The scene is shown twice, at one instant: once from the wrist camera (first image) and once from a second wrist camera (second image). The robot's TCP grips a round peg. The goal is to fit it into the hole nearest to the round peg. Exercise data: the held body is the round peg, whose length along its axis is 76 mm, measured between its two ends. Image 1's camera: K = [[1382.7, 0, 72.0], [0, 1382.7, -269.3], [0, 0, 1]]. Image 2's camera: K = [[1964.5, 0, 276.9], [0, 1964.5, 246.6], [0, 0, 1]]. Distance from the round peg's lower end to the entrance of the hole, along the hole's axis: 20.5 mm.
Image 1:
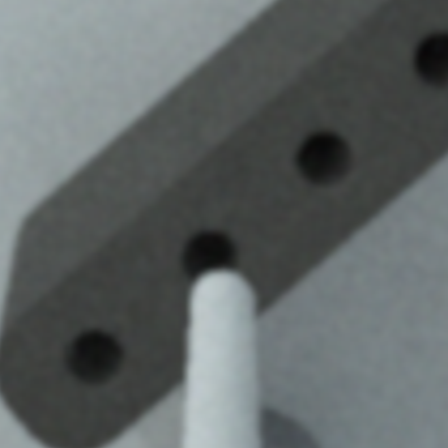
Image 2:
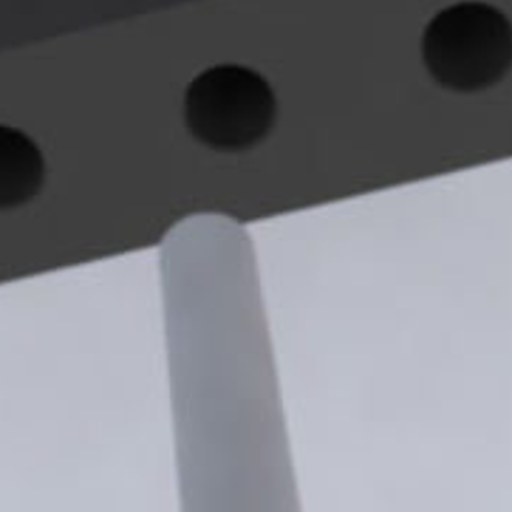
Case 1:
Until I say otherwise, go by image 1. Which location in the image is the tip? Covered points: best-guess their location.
(223, 298)

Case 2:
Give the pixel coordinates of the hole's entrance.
(211, 260)

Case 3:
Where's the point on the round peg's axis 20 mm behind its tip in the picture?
(222, 382)

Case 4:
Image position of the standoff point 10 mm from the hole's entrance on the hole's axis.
(216, 288)

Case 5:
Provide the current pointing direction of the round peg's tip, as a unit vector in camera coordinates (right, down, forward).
[0.11, -0.05, 0.99]

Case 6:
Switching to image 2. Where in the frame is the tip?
(206, 251)

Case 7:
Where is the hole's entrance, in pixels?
(229, 107)

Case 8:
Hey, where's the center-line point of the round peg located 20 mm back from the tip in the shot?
(224, 390)

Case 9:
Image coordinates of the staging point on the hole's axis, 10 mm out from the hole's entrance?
(225, 160)

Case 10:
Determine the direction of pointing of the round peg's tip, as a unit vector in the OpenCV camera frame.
[-0.10, -0.48, 0.87]

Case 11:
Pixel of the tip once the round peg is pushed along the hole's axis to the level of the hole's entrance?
(215, 134)

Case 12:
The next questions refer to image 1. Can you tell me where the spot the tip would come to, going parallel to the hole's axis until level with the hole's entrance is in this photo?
(211, 239)

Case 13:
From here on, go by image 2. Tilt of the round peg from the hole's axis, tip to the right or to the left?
Left

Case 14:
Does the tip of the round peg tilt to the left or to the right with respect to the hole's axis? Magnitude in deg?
Left, 6°

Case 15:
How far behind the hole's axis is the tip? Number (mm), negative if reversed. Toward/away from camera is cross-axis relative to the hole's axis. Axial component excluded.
2.6

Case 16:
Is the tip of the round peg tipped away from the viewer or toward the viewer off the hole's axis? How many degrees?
Away, 1°

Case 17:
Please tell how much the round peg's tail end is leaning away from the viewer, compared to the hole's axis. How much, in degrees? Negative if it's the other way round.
-1
